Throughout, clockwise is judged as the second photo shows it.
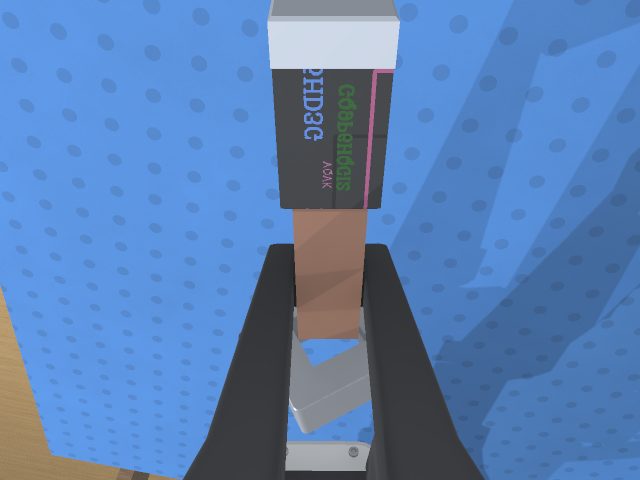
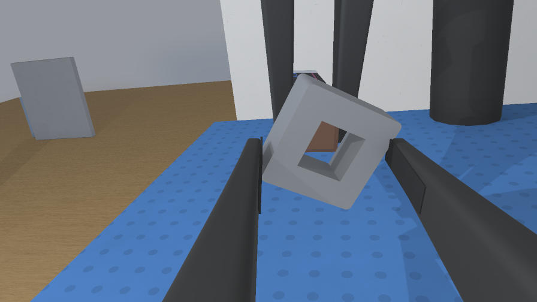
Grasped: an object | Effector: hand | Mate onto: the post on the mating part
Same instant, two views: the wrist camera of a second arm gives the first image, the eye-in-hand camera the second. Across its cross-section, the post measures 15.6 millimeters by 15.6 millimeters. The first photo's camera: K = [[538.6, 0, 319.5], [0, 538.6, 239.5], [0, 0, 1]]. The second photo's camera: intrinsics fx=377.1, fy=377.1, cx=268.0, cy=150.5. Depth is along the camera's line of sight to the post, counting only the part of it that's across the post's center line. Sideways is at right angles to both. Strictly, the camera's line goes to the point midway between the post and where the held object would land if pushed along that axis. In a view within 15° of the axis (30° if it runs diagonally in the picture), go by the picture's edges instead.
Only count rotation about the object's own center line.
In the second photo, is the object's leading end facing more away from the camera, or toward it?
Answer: Away

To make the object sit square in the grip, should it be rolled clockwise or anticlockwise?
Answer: Anticlockwise

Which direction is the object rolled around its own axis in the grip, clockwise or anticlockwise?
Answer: Clockwise
